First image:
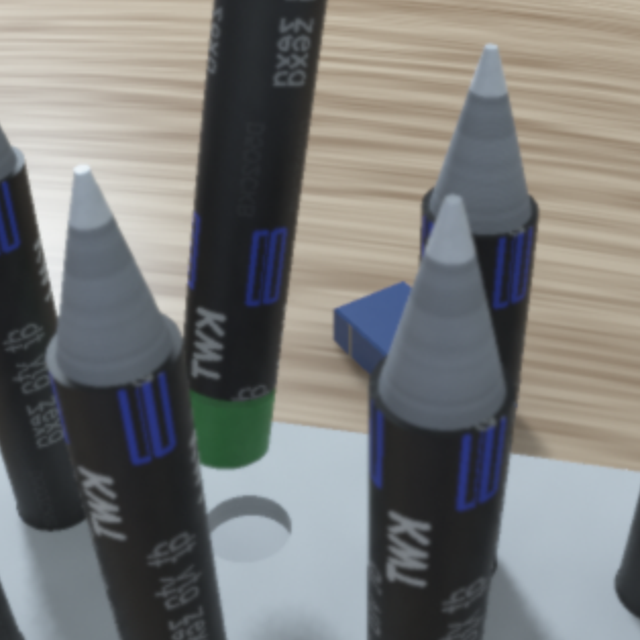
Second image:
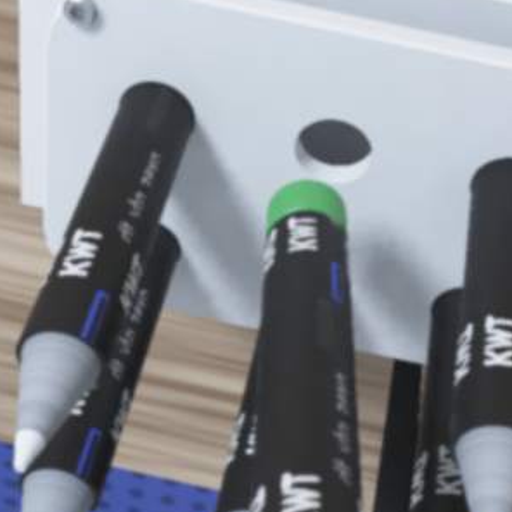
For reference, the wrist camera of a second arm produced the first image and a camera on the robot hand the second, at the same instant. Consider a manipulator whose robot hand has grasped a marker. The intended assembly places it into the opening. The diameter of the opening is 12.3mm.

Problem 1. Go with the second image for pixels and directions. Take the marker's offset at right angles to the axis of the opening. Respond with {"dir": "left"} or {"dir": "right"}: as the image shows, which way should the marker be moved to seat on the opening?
{"dir": "right"}
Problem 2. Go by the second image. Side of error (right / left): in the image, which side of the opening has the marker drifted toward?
Left
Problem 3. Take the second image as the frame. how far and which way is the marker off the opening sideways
2 mm left
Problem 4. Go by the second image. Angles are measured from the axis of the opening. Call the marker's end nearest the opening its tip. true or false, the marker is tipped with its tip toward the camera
false
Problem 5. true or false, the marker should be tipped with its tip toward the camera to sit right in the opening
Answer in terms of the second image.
true
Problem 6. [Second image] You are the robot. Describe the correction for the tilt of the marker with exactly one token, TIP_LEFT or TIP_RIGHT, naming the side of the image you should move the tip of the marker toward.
TIP_RIGHT
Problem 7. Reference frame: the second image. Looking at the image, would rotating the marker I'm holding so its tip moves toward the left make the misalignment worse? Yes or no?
Yes
